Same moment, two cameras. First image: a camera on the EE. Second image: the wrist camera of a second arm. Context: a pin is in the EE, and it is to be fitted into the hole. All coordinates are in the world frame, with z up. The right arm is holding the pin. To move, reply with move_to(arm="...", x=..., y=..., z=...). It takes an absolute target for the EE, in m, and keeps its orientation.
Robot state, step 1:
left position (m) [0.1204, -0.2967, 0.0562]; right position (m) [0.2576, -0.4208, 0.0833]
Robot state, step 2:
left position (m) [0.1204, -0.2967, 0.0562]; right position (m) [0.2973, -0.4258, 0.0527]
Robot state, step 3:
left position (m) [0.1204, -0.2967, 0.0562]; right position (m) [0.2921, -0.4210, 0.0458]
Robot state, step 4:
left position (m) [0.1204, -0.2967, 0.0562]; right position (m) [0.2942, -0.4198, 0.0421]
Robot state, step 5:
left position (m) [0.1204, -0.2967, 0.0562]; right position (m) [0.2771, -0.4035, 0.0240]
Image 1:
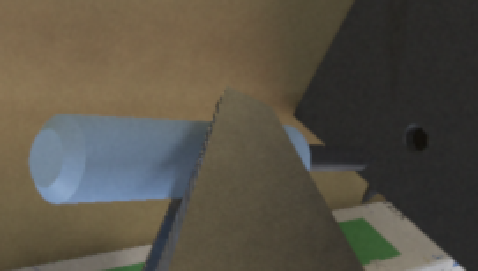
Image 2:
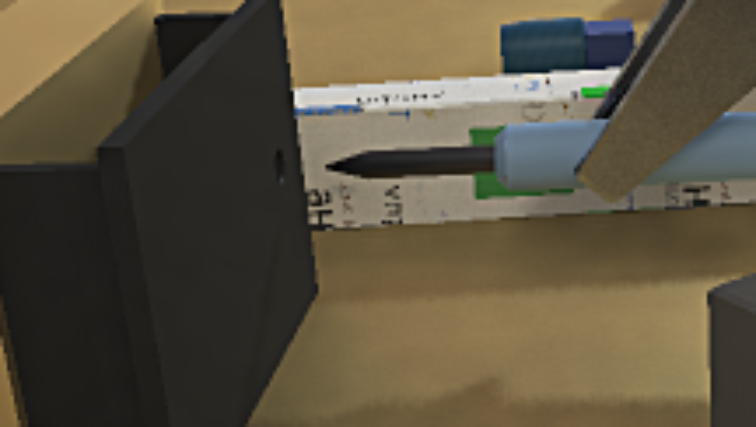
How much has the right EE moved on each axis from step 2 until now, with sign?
[-0.0202, 0.0223, -0.0287]

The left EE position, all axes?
[0.1204, -0.2967, 0.0562]
